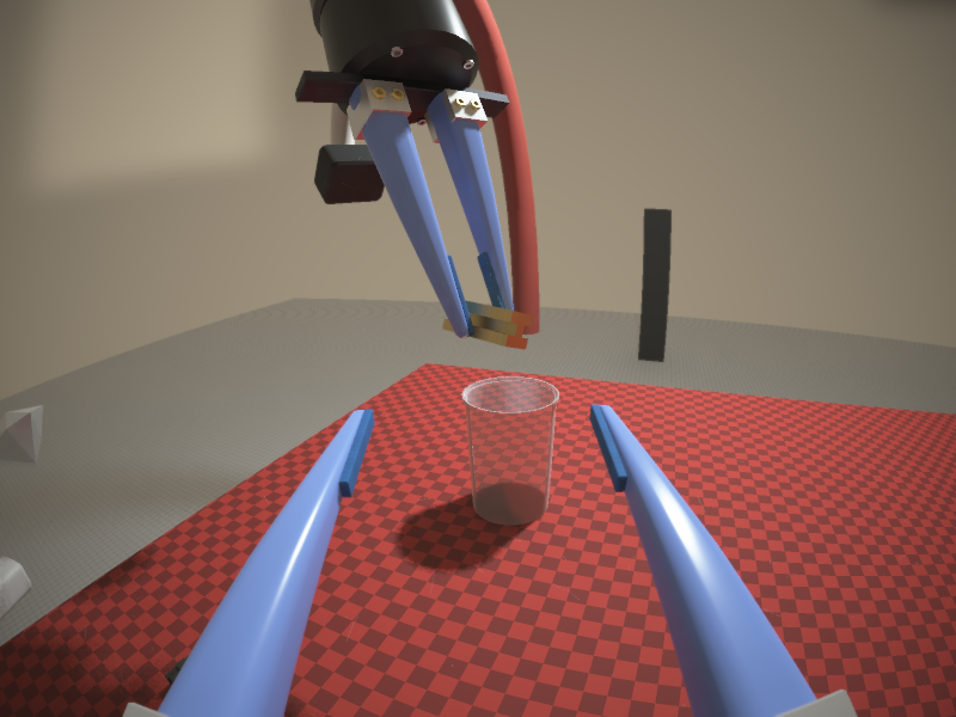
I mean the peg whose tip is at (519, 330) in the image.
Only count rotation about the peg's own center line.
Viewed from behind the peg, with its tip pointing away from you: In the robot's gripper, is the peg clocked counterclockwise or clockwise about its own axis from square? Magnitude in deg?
counterclockwise, 18°
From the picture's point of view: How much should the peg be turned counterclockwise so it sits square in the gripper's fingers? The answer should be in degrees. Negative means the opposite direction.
18
